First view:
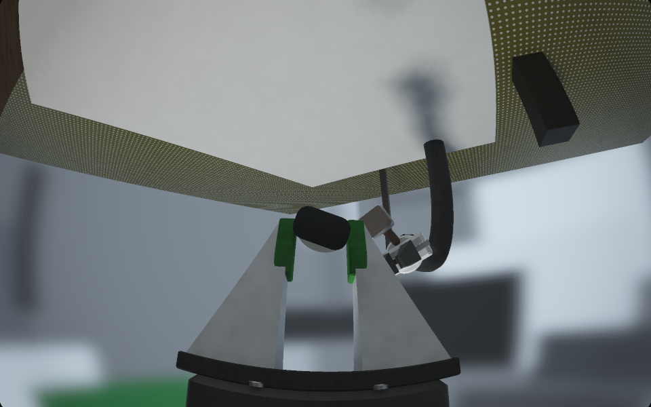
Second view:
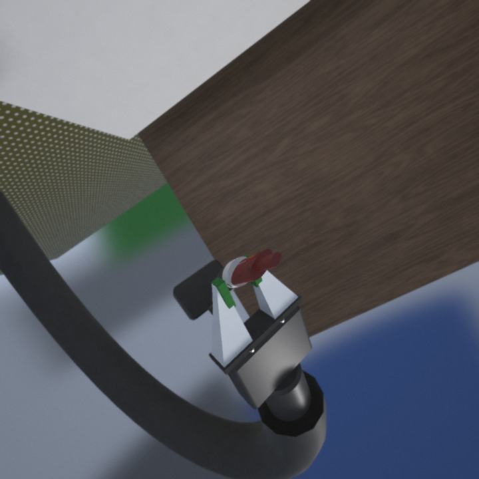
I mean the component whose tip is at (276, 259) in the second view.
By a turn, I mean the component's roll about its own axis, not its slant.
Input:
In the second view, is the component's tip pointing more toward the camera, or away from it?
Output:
toward
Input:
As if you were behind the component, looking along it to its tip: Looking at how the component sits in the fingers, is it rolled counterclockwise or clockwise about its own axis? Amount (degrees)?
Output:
clockwise, 18°
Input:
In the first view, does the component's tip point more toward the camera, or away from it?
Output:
away
